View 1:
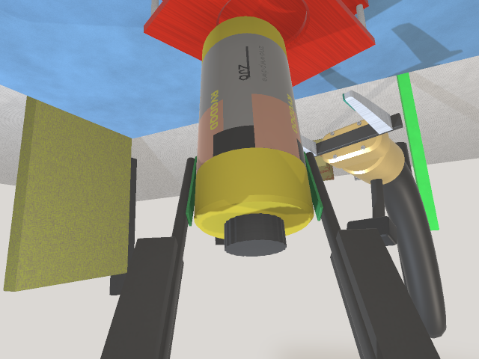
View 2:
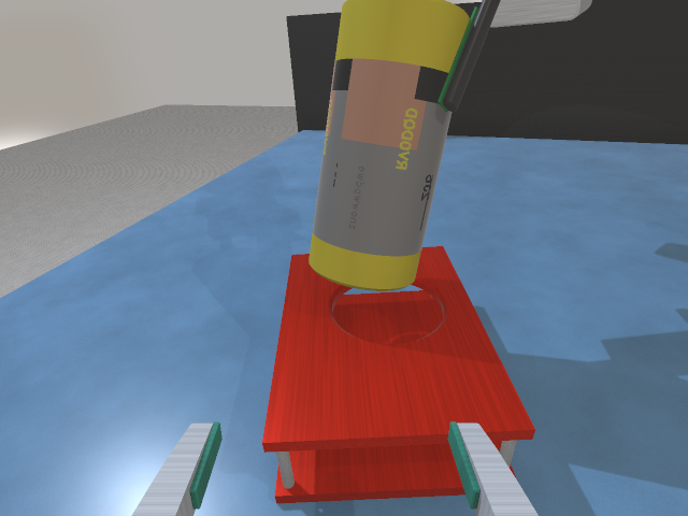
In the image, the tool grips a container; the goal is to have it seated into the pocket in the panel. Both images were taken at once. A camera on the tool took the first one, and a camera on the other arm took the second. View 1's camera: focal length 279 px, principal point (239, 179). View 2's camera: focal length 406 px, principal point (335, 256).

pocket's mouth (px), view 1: (262, 27)
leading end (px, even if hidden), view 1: (243, 55)
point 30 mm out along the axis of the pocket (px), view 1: (265, 65)
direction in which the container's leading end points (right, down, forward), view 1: [-0.03, -0.87, 0.49]
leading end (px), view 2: (361, 270)
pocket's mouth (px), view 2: (387, 303)
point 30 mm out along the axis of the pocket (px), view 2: (387, 256)
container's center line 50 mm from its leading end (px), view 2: (377, 179)
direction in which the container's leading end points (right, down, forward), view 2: [-0.14, 0.94, 0.30]
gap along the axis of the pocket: 18.1 mm
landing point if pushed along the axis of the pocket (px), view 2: (362, 297)
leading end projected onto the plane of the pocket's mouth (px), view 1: (242, 33)
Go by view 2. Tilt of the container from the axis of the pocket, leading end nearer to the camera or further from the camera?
nearer
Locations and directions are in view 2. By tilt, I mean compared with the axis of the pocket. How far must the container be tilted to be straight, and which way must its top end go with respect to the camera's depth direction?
13 degrees, top end toward the camera
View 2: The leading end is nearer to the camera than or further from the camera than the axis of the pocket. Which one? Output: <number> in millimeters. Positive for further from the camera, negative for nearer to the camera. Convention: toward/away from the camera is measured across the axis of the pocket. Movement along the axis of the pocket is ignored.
+5.3
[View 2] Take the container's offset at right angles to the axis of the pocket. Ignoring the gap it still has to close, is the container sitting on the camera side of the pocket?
No
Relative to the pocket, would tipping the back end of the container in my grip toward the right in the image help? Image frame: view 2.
No
